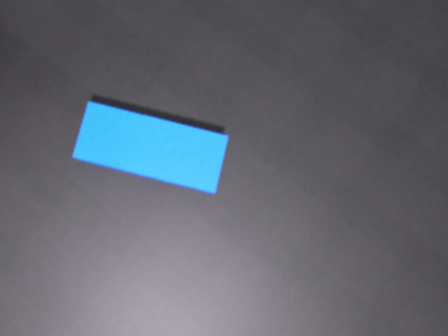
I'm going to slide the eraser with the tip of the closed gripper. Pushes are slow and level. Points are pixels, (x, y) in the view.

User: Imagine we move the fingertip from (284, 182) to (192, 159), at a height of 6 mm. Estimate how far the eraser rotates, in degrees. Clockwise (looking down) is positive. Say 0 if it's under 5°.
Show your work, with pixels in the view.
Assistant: In the view, it goes mostly left.
The center of mass is at (151, 148).
The push's line passes through the center of mass.
Pushing left, through the center of mass, slides it with almost no turn.
Answer: 0
